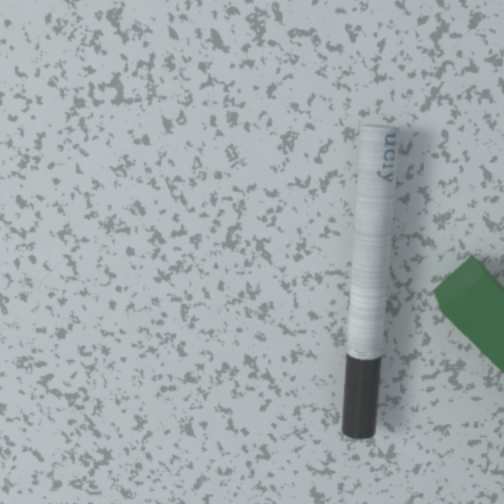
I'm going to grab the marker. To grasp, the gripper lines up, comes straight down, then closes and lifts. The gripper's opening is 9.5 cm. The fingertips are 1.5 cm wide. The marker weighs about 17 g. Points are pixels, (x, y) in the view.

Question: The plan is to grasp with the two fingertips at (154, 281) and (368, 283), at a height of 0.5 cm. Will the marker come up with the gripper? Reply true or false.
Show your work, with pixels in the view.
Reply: Way in: a finger hits the marker at (370, 275).
Answer: false
